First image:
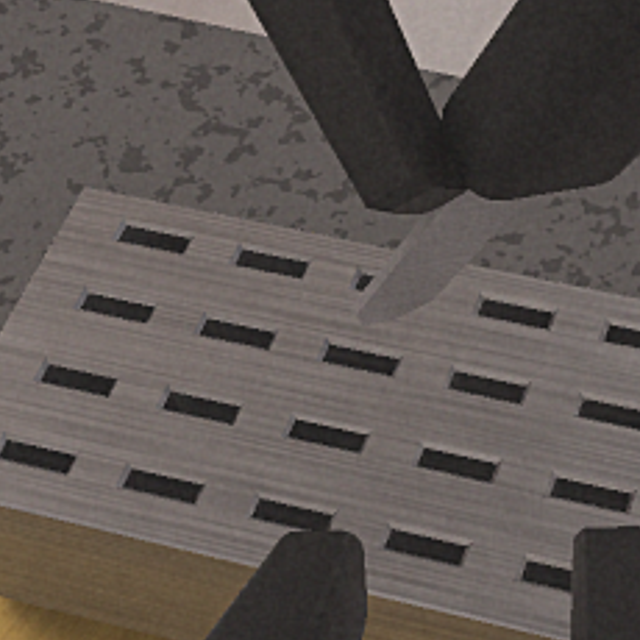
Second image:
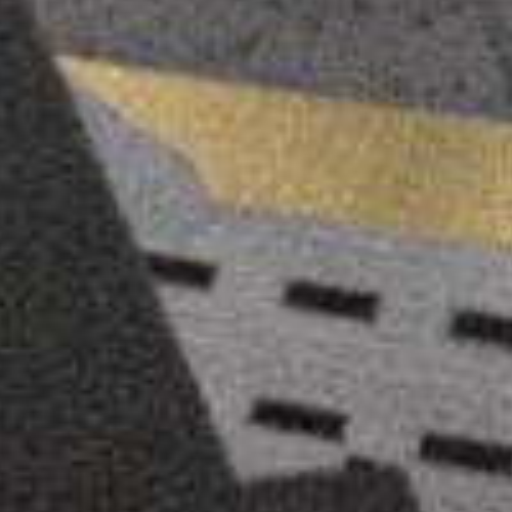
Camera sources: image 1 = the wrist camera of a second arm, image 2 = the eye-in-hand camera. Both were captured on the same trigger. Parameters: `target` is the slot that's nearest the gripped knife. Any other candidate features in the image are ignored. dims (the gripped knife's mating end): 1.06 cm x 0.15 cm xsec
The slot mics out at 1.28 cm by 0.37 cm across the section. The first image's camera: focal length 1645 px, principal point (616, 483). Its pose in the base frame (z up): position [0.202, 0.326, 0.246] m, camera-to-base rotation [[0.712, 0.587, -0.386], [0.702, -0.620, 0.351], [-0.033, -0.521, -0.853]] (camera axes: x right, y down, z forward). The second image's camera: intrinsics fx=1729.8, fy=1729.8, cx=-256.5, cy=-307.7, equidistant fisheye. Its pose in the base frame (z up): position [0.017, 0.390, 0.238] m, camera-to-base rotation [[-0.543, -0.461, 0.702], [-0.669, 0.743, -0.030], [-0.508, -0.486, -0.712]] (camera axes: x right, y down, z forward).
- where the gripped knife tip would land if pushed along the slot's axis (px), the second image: (322, 323)
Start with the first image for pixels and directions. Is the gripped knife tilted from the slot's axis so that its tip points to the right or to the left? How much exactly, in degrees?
left, 19°
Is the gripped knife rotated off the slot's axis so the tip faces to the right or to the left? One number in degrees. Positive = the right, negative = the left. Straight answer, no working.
-19
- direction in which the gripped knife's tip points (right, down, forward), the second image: [0.77, 0.59, 0.27]
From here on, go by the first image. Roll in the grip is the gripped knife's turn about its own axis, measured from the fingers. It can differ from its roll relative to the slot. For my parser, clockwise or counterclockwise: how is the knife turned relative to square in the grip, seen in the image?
clockwise
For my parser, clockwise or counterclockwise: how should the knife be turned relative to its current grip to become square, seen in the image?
counterclockwise
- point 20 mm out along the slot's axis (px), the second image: (292, 268)
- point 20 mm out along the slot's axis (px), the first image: (407, 479)
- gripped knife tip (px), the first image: (377, 320)
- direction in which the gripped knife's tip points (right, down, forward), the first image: [-0.39, 0.21, 0.90]
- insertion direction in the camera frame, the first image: [0.03, 0.52, 0.85]
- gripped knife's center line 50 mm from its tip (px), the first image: (498, 179)
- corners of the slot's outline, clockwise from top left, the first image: (390, 526), (466, 543), (458, 563), (383, 545)
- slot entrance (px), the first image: (424, 544)
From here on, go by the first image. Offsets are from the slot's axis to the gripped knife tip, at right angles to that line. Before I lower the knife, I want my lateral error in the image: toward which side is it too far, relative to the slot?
The right.
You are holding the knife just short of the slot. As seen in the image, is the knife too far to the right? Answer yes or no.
Yes
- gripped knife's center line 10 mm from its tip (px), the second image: (139, 186)
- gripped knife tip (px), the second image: (204, 231)
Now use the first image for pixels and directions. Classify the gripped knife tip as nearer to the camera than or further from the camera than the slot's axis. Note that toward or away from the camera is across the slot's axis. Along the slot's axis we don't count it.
further
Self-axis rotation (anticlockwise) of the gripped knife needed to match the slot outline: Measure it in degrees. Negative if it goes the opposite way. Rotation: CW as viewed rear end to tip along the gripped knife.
-38
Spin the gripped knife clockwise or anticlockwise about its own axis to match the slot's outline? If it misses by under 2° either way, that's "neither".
clockwise
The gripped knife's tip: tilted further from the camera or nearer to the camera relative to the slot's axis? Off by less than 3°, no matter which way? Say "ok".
further
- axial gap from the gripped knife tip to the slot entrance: 0.055 m
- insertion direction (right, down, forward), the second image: [0.51, 0.49, 0.71]
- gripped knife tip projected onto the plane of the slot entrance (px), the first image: (431, 526)
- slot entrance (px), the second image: (328, 298)
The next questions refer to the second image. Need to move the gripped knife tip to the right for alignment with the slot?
yes
